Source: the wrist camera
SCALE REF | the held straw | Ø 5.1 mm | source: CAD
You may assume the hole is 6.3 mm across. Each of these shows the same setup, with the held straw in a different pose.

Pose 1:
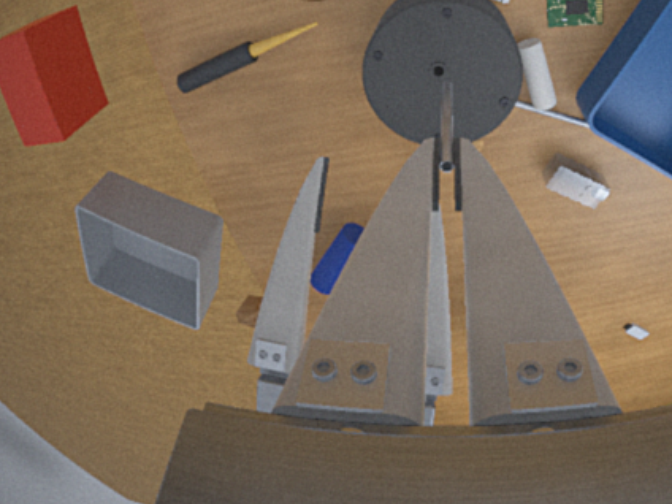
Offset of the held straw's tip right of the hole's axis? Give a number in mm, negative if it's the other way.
4.8

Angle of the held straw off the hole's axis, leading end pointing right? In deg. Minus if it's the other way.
0
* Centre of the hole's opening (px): [438, 71]
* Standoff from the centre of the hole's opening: 19.4 mm

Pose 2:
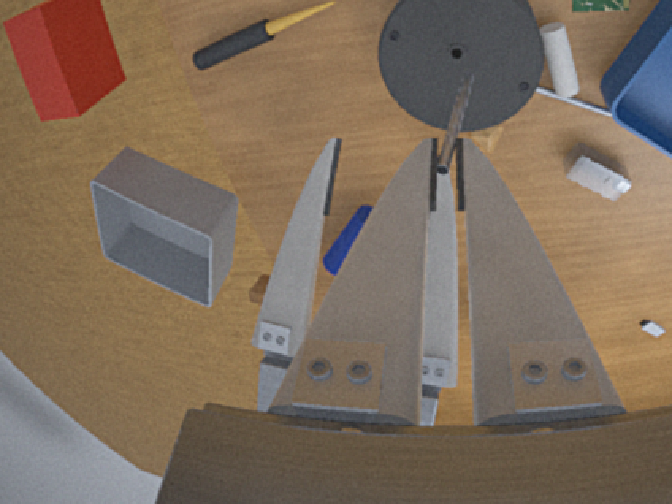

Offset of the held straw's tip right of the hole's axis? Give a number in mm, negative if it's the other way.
7.4

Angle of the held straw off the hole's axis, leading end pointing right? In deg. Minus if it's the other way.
5
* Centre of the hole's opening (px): [456, 53]
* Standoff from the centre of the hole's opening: 15.8 mm

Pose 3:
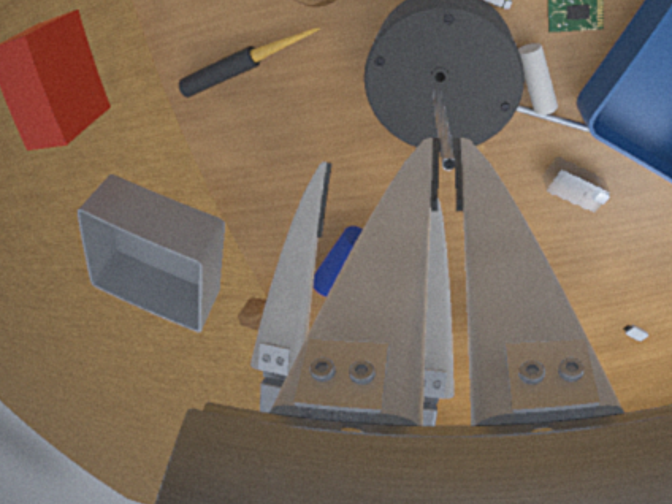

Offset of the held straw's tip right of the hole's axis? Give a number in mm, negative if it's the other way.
-1.4

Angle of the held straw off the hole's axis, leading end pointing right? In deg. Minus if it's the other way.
-4
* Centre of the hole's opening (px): [440, 77]
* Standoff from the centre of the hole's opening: 19.7 mm

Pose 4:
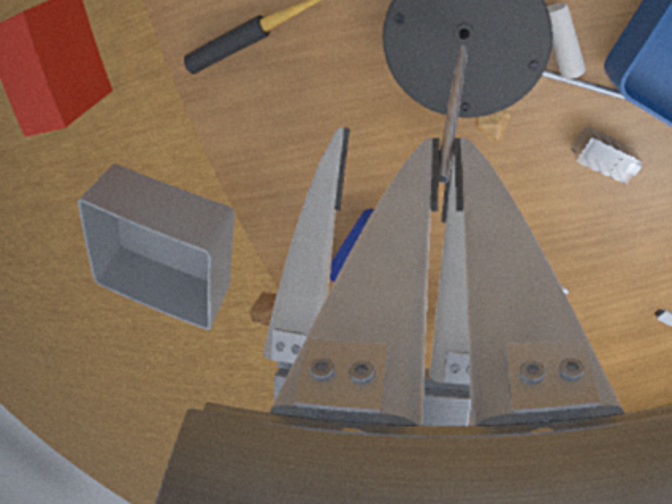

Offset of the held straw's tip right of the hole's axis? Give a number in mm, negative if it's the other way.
-1.6

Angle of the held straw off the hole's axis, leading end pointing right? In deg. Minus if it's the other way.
9
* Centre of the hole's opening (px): [464, 33]

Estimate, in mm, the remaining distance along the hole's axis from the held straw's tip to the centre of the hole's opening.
Hard to tell from this far: roughly 7 to 32 mm. A closer look would settle it.

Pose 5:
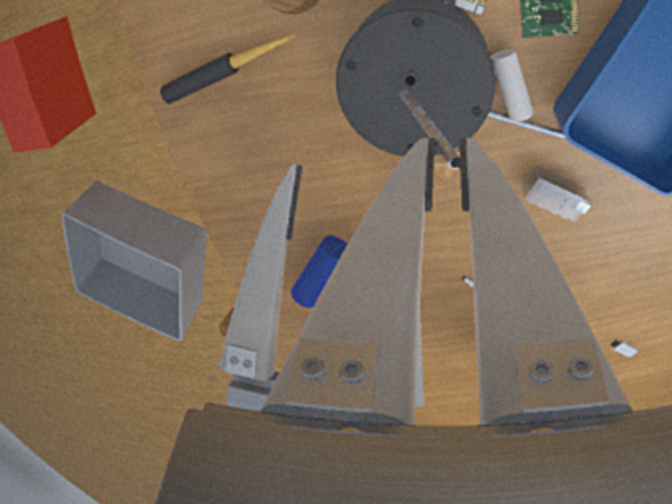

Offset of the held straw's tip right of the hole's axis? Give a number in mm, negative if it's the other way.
-1.3

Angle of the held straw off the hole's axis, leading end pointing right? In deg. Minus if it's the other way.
-18
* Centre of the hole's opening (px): [410, 80]

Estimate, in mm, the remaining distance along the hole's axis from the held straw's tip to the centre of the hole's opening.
Hard to tell from this far: roughly 11 to 39 mm. A closer look would settle it.

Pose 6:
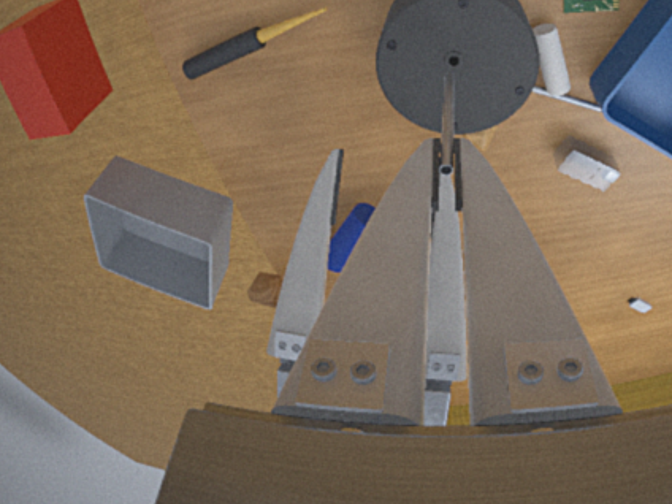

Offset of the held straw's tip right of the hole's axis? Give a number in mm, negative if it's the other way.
-2.3

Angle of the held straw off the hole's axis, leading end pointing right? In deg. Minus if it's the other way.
1
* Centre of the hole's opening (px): [454, 61]
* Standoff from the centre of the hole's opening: 17.2 mm

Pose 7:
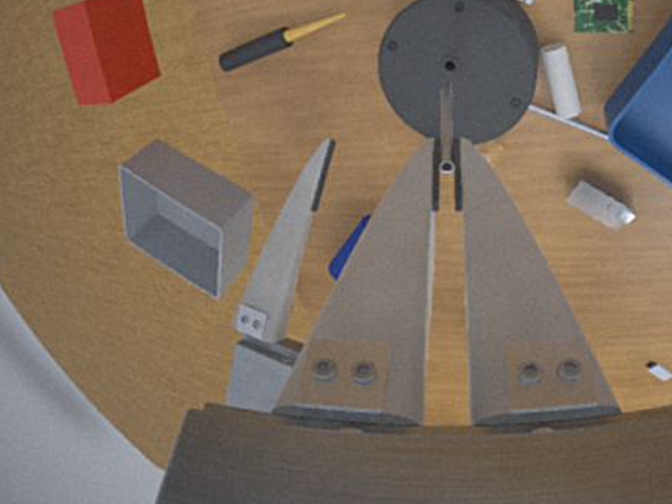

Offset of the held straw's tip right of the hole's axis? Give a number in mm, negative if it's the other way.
2.5

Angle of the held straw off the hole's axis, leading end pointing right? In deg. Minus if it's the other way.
-12
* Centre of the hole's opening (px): [449, 66]
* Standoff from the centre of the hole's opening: 19.1 mm

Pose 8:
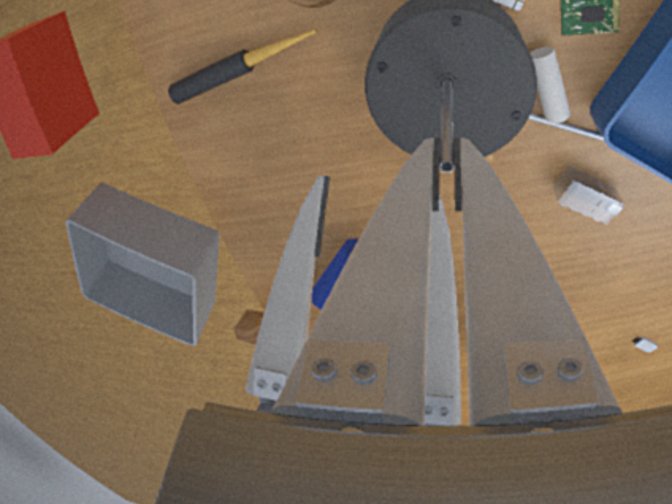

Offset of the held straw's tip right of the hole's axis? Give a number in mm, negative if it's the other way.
0.0

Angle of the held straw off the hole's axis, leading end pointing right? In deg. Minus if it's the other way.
0
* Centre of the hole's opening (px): [446, 83]
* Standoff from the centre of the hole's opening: 0.1 mm
